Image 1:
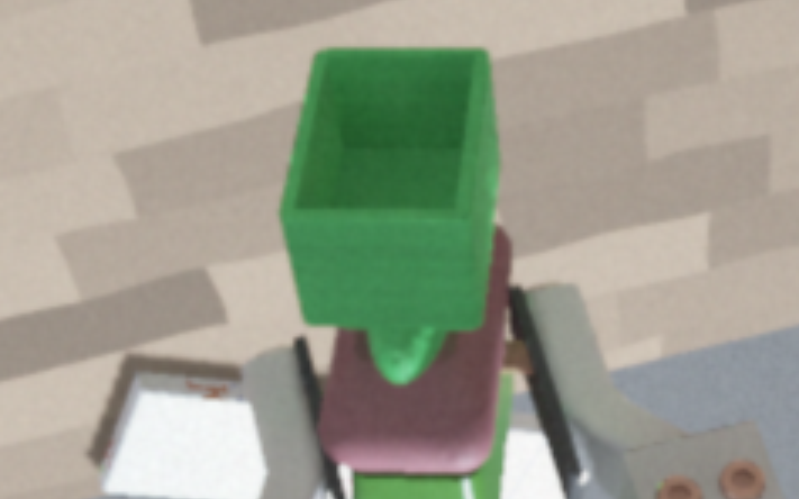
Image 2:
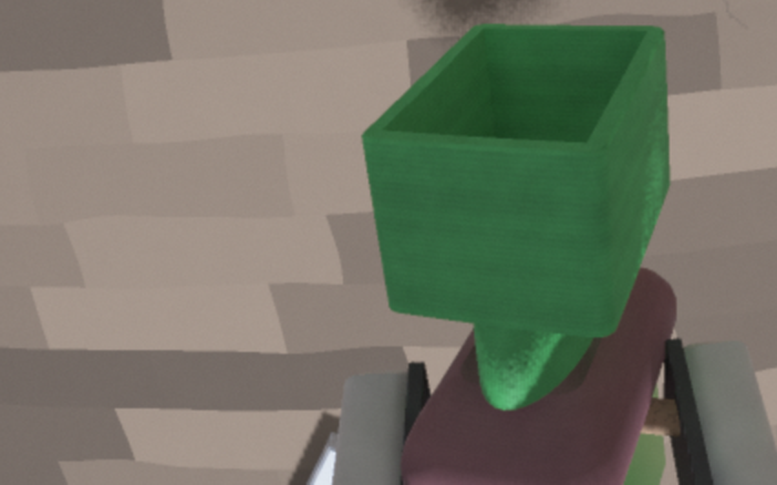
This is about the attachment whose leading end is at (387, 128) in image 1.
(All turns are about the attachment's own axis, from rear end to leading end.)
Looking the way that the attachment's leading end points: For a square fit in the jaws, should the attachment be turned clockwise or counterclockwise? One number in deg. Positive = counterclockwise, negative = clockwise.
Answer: -19

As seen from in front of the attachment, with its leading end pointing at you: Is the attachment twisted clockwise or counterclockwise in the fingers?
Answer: Clockwise

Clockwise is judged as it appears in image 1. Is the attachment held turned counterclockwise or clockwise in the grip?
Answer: Clockwise

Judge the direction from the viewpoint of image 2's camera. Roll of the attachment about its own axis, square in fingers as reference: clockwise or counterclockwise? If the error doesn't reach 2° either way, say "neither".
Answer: Clockwise

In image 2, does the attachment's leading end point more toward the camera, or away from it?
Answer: Toward
